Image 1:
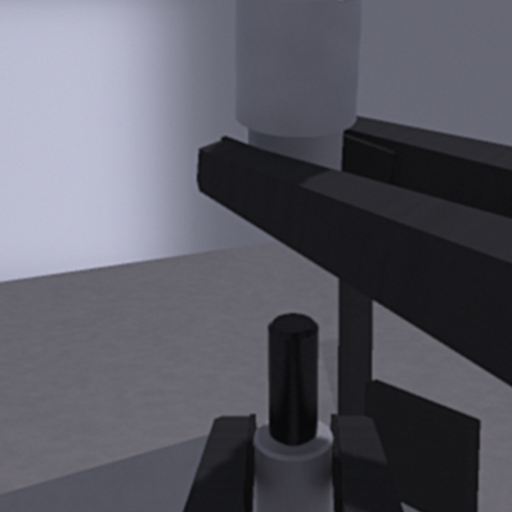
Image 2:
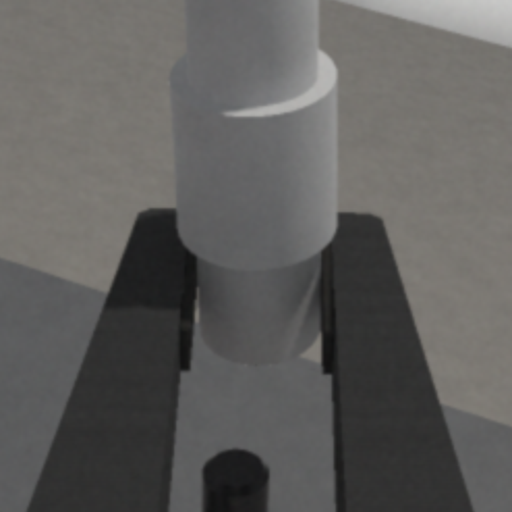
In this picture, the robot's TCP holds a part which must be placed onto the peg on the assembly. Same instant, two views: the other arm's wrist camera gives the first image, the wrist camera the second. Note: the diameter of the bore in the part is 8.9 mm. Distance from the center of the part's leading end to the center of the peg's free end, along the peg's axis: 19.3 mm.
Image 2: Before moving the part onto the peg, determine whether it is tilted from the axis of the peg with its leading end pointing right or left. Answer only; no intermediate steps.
right

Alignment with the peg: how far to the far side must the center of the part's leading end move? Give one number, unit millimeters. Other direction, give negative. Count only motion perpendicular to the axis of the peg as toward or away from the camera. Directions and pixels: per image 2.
-1.8

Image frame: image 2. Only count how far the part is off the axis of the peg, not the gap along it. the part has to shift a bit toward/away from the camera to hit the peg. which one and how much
toward, 1.8 mm

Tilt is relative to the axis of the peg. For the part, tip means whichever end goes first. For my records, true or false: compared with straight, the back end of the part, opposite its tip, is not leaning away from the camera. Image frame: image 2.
True

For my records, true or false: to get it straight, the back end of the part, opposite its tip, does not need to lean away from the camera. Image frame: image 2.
False
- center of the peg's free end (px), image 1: (293, 322)
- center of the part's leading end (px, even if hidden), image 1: (293, 204)
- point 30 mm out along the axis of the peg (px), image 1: (292, 145)
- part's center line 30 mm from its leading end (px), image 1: (298, 16)
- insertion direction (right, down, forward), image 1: [0.00, 0.93, 0.37]
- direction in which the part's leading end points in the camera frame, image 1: [-0.03, 0.90, 0.44]
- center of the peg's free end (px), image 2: (235, 467)
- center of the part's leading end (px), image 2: (260, 326)
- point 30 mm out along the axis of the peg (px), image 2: (240, 256)
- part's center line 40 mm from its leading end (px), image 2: (251, 26)
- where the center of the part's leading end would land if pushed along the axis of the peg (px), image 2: (256, 457)
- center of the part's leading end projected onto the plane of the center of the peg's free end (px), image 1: (293, 313)
